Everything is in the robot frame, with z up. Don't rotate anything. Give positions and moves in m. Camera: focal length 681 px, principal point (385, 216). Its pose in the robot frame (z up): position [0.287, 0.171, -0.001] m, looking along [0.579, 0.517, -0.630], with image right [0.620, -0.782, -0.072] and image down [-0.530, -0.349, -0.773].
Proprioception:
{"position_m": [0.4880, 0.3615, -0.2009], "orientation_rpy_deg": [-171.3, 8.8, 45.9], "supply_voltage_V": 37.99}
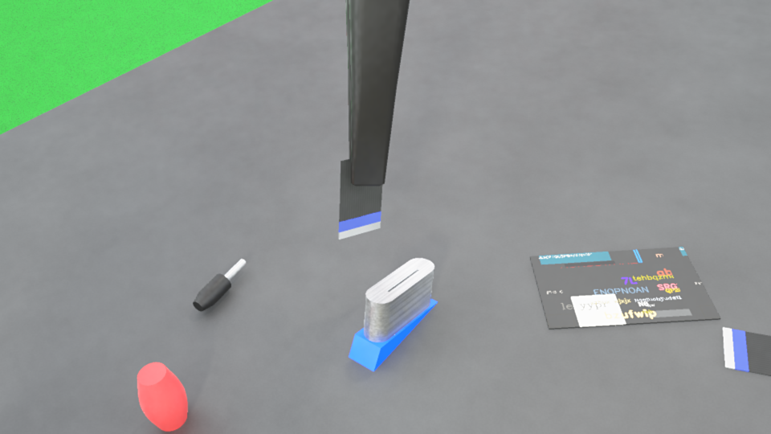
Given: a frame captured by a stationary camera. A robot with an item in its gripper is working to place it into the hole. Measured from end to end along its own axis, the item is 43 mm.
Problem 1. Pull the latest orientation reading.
[-171.3, 8.8, 45.9]
